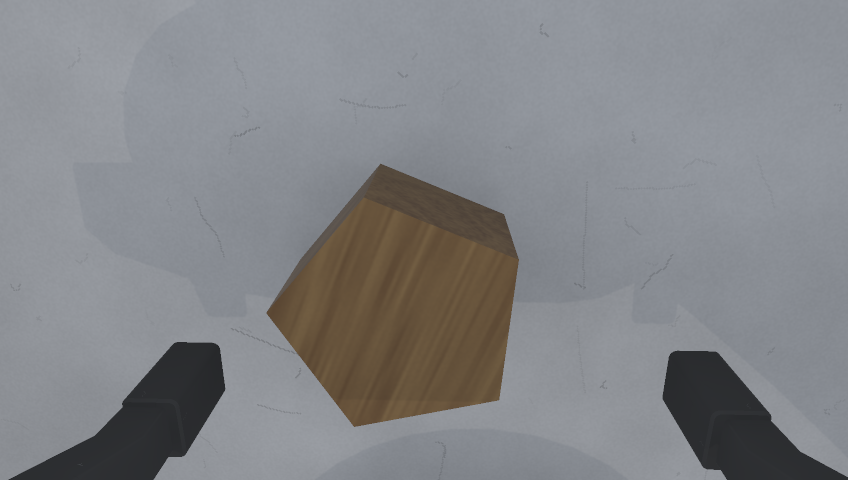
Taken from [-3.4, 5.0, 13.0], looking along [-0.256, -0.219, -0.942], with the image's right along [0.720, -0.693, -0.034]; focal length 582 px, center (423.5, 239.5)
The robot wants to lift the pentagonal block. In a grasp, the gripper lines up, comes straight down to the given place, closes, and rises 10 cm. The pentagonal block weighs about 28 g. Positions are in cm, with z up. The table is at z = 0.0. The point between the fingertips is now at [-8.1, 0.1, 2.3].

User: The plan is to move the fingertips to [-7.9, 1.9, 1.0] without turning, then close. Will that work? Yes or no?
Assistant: Yes
